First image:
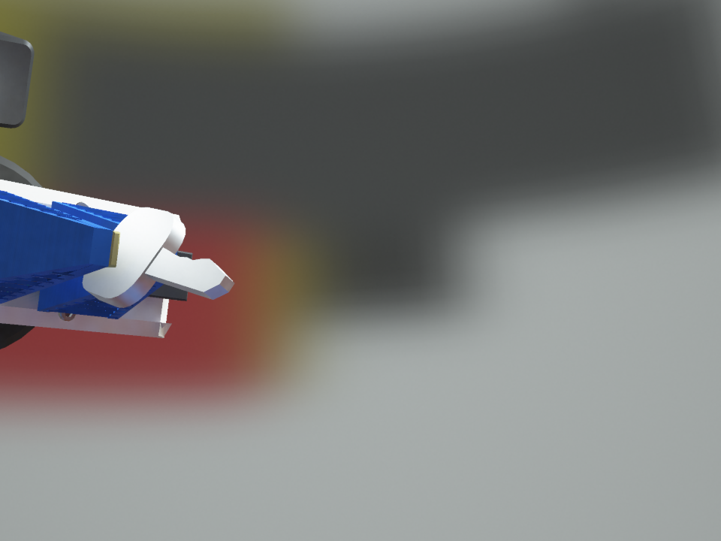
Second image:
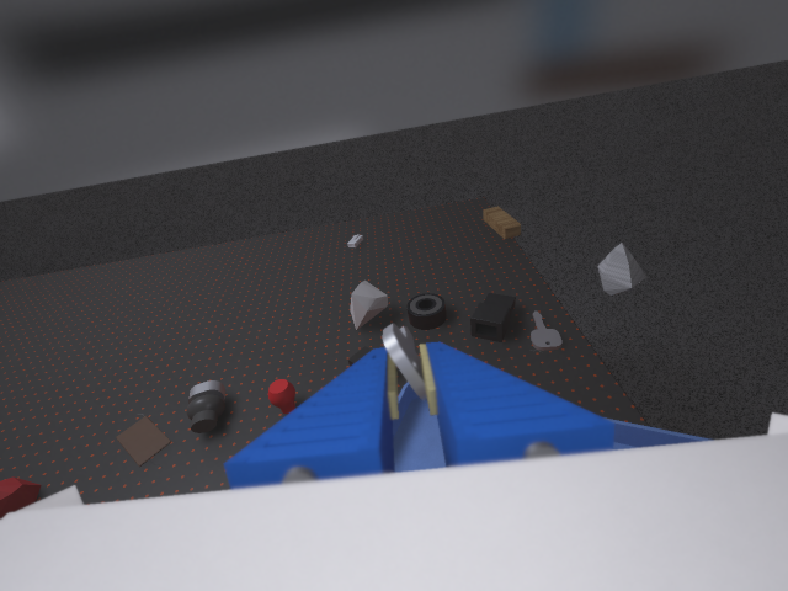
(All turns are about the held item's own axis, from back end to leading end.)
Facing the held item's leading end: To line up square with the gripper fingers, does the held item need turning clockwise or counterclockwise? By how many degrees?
27.4° counterclockwise

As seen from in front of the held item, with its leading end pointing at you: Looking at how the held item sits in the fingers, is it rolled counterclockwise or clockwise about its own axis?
Clockwise

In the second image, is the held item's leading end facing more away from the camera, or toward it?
Away

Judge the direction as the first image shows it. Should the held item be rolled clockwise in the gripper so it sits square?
No
